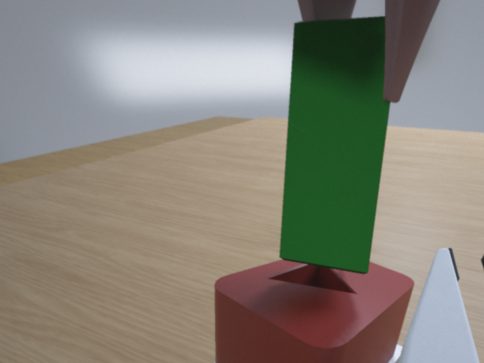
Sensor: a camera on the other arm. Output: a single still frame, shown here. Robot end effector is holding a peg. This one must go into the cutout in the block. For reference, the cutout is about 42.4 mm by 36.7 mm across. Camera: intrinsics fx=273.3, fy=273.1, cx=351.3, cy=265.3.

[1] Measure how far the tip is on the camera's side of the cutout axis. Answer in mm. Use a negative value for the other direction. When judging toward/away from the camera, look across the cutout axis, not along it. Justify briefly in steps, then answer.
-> Tip at (331, 263), cutout at (314, 275)
Gap along the axis ≈ 10.0 mm
Pushed straight in, it lands at (328, 281)
Its miss has a component of 4.7 px toward the camera
Scale that way ≈ 0.84 px/mm
Offset = 4.7 / 0.84 = 5.6 mm
=> 5.6
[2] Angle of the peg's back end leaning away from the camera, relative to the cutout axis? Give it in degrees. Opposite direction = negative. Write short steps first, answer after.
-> If it were straight, the peg would be seen about 68° from end-on
It's seen about 79° from end-on
Its back end leans 79 - 68 = 11° away from the camera, so its tip points toward the camera
=> 11
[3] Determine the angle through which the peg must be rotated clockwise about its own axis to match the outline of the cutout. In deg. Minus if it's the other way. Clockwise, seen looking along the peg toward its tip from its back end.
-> -15
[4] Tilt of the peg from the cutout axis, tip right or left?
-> right
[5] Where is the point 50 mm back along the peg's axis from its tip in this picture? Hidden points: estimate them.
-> (342, 154)
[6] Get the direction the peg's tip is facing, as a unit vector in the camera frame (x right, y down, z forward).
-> [-0.11, 0.97, 0.20]
